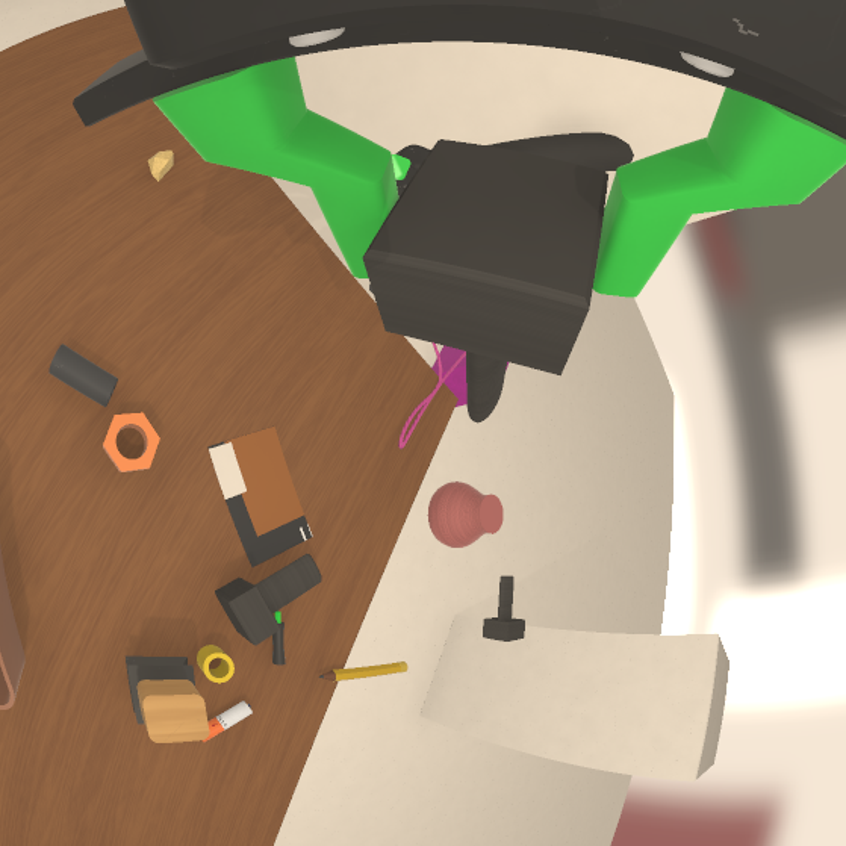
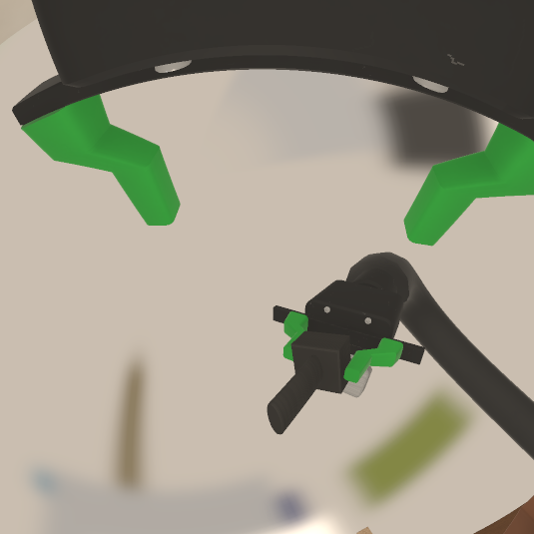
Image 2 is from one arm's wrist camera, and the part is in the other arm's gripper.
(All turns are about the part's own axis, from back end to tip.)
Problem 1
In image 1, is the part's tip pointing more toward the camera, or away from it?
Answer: Away
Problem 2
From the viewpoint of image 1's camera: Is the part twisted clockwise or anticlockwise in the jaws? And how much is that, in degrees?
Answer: Clockwise, 12 deg
